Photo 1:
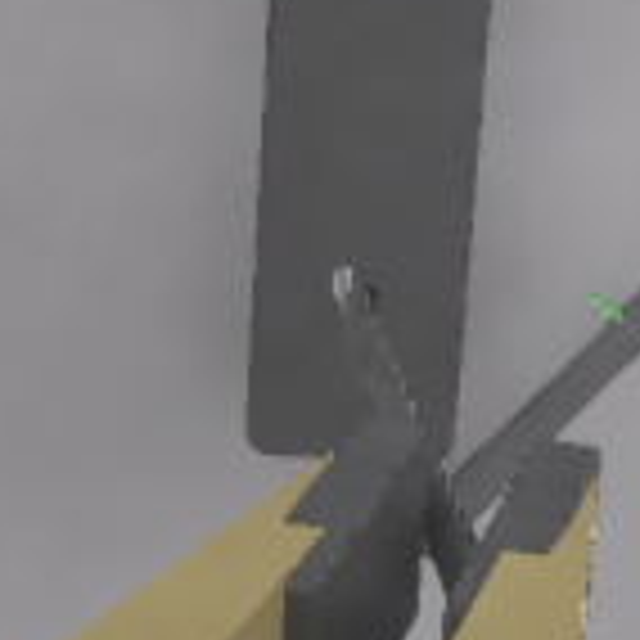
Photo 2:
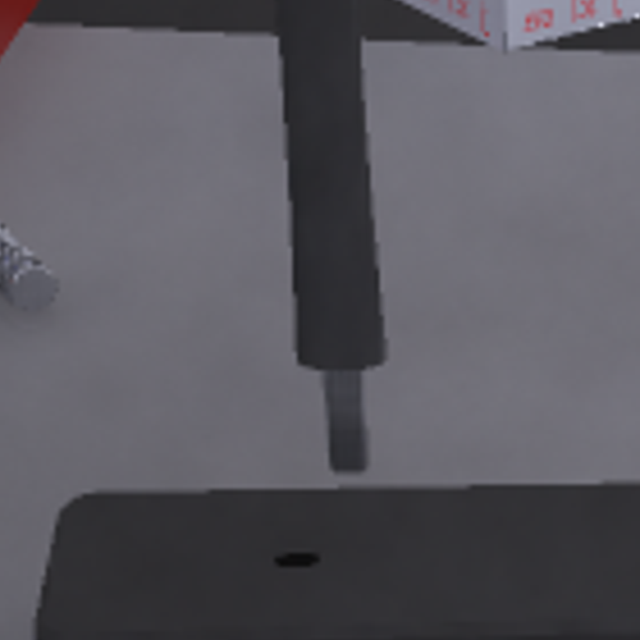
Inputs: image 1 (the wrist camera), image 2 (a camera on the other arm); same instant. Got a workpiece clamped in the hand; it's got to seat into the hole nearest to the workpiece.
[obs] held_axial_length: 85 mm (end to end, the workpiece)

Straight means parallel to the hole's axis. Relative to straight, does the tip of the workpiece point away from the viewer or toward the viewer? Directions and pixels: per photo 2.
away
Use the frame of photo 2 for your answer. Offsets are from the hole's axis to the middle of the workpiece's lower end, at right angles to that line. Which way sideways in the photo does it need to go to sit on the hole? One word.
left
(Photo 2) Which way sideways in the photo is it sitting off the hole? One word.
right
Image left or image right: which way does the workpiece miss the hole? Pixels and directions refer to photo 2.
Image right
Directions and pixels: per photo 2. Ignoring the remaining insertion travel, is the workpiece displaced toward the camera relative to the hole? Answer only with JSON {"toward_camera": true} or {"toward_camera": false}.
{"toward_camera": false}
